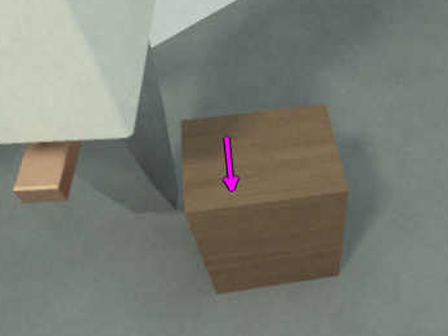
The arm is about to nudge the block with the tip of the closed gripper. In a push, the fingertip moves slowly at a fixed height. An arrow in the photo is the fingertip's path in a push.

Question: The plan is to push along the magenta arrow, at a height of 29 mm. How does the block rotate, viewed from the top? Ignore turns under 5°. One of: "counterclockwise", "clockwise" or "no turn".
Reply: counterclockwise
